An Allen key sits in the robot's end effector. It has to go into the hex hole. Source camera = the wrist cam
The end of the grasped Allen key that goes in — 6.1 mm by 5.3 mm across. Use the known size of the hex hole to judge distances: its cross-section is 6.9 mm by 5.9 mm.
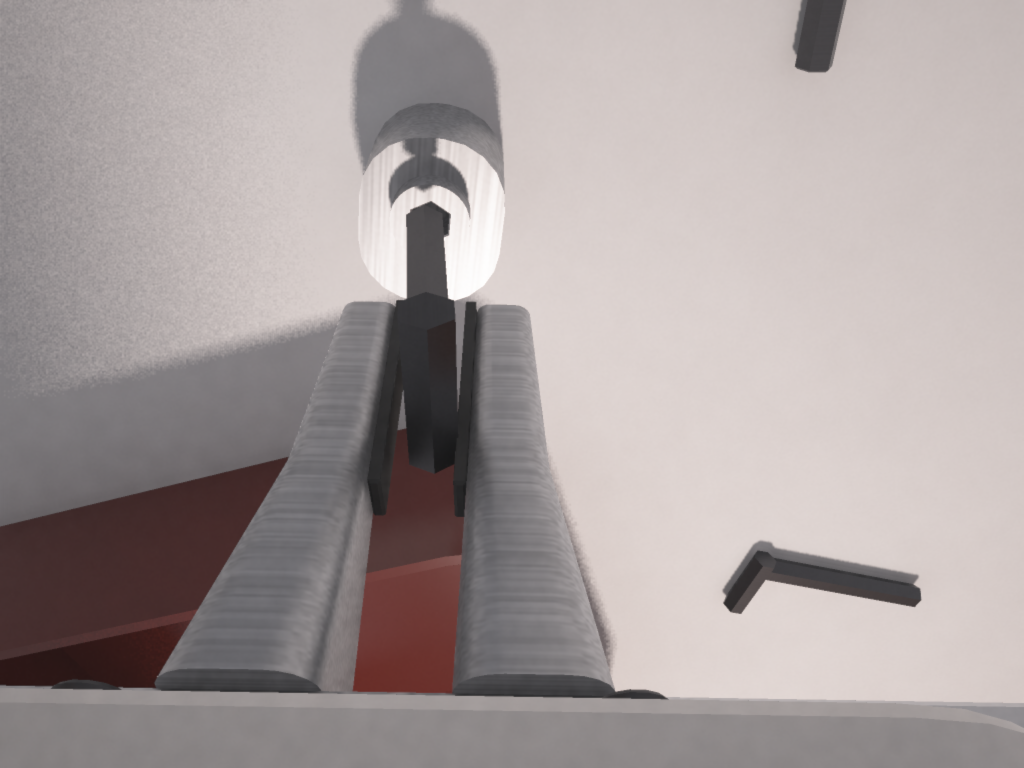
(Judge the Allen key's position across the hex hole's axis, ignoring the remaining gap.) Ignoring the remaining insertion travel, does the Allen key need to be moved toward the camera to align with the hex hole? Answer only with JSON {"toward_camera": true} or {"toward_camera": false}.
{"toward_camera": false}
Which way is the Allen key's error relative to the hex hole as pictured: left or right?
Left
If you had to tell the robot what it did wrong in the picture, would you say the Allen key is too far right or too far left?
I'd say it's too far left.
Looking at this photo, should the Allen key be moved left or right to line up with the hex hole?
It should be moved right.
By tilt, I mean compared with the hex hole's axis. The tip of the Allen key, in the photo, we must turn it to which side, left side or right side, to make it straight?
right
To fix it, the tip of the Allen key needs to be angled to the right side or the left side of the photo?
It needs to be angled to the right side.
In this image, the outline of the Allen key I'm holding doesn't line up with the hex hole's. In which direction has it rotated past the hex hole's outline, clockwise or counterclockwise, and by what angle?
Counterclockwise, 6°.
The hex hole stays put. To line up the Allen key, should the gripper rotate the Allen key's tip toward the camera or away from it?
Rotate the tip 3° away from the camera.
